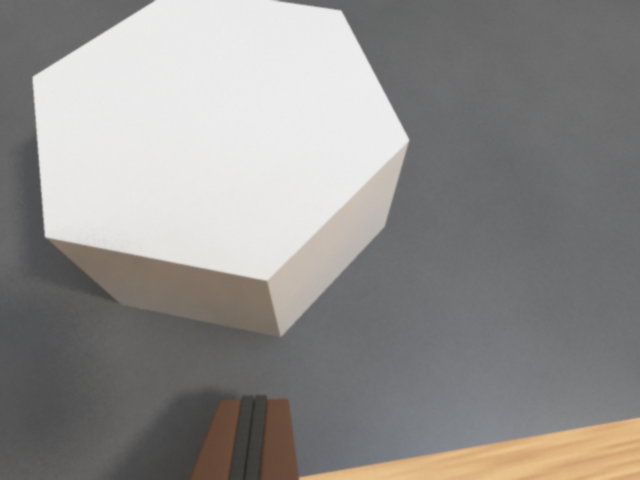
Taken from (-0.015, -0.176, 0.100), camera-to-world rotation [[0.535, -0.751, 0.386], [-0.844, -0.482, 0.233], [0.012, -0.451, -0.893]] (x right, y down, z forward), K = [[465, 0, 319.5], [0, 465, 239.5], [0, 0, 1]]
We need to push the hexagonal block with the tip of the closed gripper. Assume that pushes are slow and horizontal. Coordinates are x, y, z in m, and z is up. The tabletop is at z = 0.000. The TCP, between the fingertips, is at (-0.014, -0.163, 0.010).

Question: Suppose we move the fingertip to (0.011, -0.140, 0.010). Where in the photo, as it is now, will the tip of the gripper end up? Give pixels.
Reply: (239, 257)

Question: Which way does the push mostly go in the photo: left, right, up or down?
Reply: up

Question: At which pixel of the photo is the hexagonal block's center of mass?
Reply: (228, 160)

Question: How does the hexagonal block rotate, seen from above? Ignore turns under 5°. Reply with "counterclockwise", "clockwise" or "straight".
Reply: straight

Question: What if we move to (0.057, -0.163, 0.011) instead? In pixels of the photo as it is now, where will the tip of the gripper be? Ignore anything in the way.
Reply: (433, 152)

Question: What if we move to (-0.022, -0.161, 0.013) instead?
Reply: (217, 456)

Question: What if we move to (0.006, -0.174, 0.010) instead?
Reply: (365, 364)
